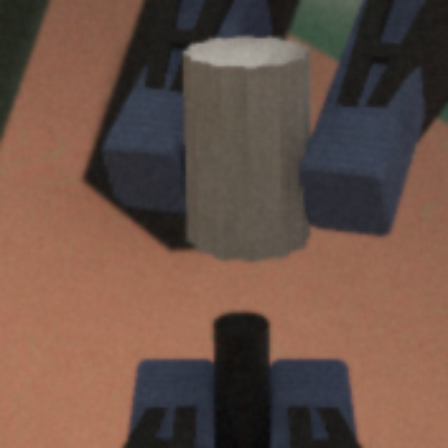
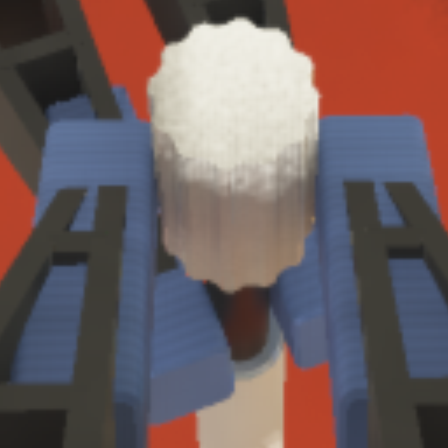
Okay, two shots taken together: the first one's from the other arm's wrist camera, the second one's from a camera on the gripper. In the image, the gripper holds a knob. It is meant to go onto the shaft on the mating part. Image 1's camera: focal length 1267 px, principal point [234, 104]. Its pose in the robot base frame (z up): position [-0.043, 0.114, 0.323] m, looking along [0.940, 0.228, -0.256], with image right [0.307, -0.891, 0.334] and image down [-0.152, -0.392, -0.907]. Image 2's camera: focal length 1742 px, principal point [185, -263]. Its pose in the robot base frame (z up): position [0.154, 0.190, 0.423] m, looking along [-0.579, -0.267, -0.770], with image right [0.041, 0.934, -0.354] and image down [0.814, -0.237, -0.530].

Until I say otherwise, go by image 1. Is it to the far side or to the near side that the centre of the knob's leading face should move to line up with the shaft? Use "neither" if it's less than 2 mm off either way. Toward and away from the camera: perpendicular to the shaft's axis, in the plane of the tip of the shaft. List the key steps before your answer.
Image 1: leading end at [248, 237], shaft at [241, 323]
Image 2: leading end at [236, 218], shaft at [235, 231]
Let g be the gap along the axis, d the offset away from image 1's camera, and s the offset to the right in image 1
s ≈ 1.0 mm
In image 1 it looks 10.0 mm out along the axis: 0.9 g + 0.44 d = 10.0
In image 2 it looks 1.2 mm out along the axis: 0.45 g - 0.84 d - 0.3 s = 1.2
Solving: g = 9.5 mm, d = 3.3 mm
Final answer: Near side

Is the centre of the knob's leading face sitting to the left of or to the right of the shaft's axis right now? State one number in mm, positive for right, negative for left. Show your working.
Leading end at [248, 237], shaft at [241, 323]
Gap along the axis ≈ 9.5 mm
Pushed straight on, it lands at [249, 311]
Its miss has a component of 8.6 px right
Scale that way ≈ 8.41 px/mm
Offset = 8.6 / 8.41 = 1.0 mm
Final answer: 1.0

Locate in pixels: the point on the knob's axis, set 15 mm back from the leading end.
[247, 116]

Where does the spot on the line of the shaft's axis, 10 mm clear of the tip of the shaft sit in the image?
[240, 244]

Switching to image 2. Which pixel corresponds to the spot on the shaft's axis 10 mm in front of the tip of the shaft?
[234, 182]

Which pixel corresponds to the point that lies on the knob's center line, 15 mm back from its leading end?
[234, 138]

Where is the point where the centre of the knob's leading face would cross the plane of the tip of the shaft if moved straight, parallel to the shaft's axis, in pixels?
[237, 263]
